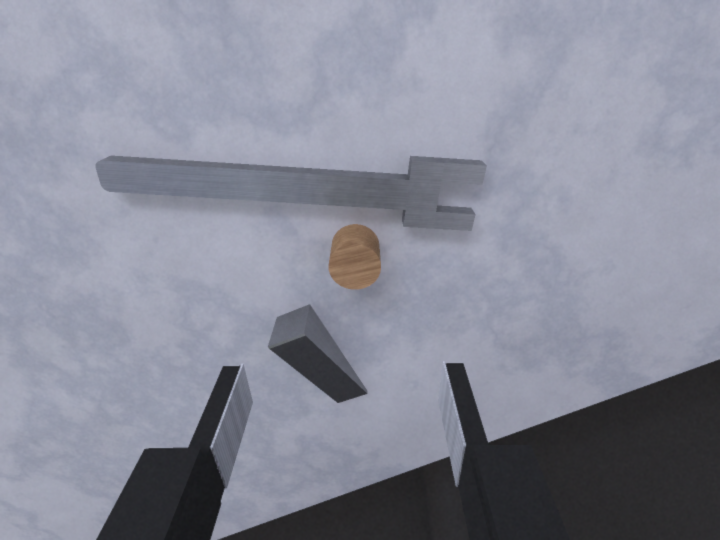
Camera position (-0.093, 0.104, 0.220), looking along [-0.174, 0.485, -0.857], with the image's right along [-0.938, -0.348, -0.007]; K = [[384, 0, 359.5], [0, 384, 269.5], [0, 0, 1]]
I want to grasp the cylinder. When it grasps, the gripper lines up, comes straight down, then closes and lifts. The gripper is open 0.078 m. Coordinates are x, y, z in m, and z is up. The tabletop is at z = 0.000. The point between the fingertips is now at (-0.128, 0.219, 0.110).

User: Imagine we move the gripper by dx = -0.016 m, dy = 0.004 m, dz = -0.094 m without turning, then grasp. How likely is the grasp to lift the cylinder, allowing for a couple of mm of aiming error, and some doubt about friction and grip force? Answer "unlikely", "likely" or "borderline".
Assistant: borderline

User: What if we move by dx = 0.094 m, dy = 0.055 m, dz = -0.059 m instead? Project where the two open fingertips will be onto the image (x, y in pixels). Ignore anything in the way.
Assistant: (91, 324) and (227, 322)

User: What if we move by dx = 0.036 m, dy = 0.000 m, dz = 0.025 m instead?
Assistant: (122, 414) and (355, 412)

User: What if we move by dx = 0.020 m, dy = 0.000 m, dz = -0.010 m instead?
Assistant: (208, 353) and (393, 350)

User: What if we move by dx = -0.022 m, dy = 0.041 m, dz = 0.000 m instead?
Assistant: (276, 452) and (442, 451)
